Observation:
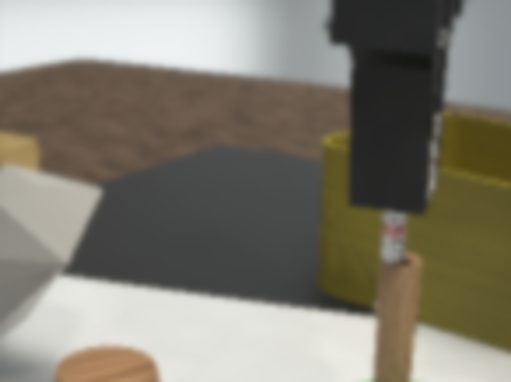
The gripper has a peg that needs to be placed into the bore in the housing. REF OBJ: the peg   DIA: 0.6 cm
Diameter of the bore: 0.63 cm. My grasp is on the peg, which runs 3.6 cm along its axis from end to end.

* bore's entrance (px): (401, 260)
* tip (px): (392, 257)
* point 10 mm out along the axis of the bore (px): (403, 227)
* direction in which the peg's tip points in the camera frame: [-0.06, 0.88, 0.47]
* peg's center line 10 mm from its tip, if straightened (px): (395, 223)
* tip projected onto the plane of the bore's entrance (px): (392, 265)

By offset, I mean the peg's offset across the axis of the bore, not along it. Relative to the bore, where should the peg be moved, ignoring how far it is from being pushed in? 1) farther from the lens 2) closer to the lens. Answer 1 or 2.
1

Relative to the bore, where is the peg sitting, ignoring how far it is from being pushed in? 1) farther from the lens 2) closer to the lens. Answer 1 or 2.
2

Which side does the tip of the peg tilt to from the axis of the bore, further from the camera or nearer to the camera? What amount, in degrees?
Unclear from this view: probably between 35 degrees nearer and 8 degrees further. A closer look or another angle would help.

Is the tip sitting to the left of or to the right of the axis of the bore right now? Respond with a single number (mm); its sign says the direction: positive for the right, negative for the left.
-2.3
